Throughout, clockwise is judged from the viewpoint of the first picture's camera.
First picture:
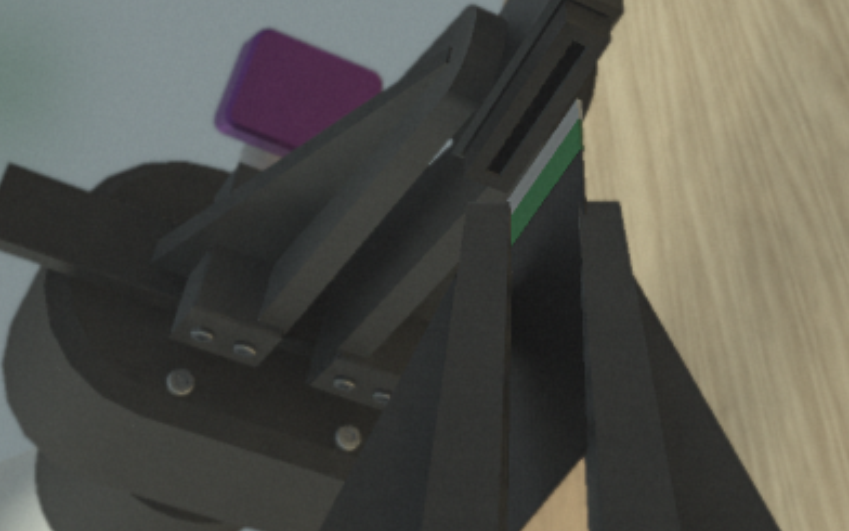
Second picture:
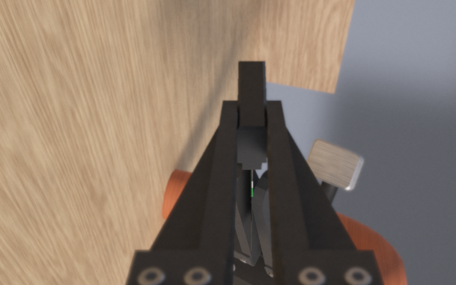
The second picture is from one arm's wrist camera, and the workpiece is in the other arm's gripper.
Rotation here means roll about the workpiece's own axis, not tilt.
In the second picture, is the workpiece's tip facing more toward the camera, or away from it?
Toward
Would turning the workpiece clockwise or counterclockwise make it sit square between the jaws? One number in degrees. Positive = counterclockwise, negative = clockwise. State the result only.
29
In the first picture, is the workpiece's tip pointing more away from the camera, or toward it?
Away
